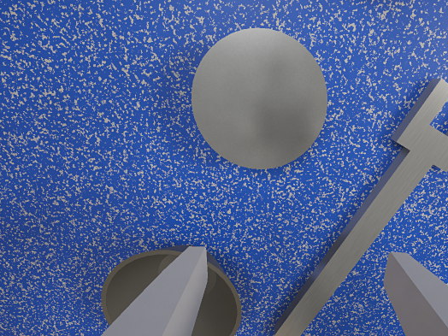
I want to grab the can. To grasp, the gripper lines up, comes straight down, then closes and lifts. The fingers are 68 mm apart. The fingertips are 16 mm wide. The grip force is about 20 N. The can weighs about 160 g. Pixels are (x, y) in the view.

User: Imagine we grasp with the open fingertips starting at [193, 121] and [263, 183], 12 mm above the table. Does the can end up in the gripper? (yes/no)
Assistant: no
